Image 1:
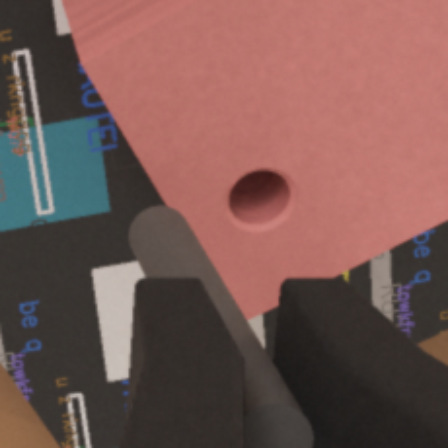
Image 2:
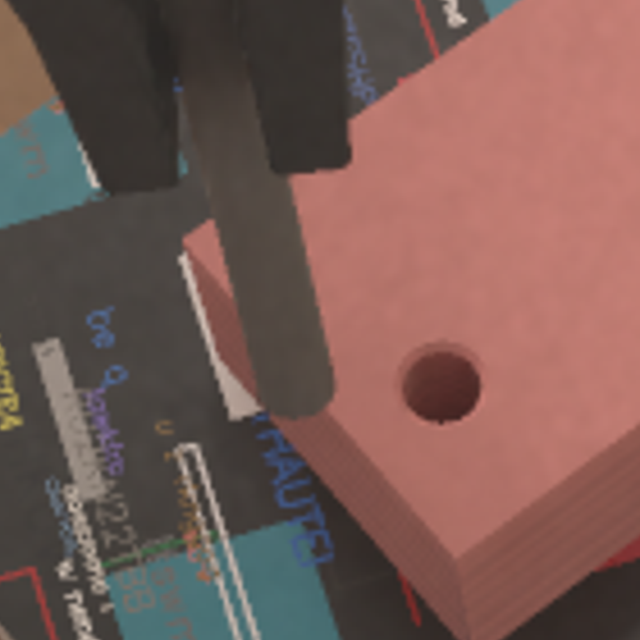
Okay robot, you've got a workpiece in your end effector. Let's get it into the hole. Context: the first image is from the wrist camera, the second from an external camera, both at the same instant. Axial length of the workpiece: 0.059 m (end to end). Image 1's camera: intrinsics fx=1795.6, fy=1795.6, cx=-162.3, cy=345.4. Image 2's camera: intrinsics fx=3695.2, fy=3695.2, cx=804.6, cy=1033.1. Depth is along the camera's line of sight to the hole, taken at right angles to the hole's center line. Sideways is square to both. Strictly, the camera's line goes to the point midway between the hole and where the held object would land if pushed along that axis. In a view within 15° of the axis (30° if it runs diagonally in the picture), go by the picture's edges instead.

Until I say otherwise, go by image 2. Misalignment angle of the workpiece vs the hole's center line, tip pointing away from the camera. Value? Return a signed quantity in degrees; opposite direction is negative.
-12

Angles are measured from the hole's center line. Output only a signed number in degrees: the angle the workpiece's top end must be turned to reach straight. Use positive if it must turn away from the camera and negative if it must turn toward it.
-12
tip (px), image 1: [159, 234]
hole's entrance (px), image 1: [260, 200]
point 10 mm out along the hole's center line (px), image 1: [279, 241]
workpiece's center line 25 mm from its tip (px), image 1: [198, 307]
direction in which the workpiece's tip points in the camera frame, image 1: [0.00, -0.36, 0.93]
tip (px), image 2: [297, 387]
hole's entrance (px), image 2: [441, 384]
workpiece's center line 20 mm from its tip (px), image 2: [263, 246]
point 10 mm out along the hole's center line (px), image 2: [432, 335]
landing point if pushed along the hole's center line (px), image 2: [304, 413]
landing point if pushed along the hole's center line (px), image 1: [151, 212]
